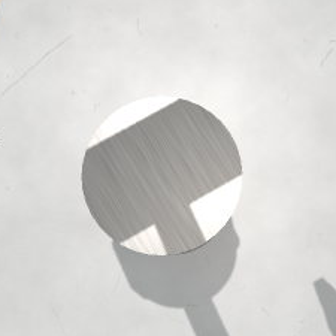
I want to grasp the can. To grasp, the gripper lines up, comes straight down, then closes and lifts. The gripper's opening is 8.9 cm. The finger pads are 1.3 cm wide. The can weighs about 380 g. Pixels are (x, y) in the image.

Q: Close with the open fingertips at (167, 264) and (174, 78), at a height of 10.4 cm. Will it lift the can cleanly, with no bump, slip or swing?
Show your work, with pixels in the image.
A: Way in: clear.
The fingers overlap it by 0.6 cm from their tips.
Width at the pads: 7.3 cm
Once gripped, the pads press on it head-on.
Weight: about 380 g
Center of mass: (169, 190), 0.4 cm horizontally from the middle of where it's gripped
The pads can hold that.
Answer: Yes
